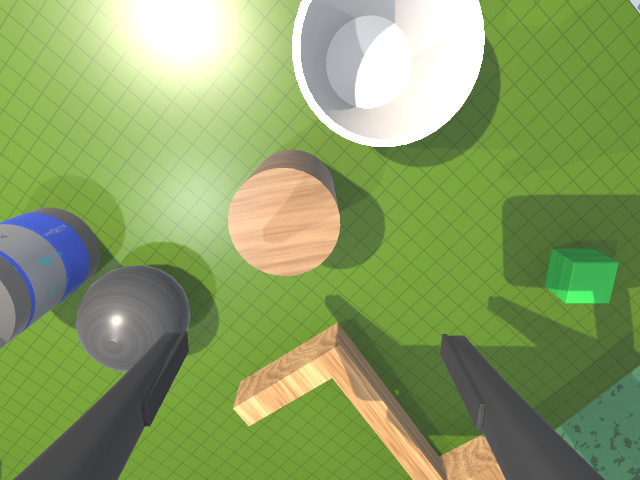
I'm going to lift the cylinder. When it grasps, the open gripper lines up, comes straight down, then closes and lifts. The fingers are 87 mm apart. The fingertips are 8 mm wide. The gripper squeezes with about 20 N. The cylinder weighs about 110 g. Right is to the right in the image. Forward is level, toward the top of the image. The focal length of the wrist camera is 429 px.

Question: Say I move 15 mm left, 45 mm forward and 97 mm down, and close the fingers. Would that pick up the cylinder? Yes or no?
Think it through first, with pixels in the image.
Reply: Open fingertips: [204, 166] and [369, 169]
Their height above the table: 49 mm
Way in: clear.
The fingers overlap it by 29 mm from their tips.
They meet a corner or a slope.
That's too steep for friction to hold.
Answer: No
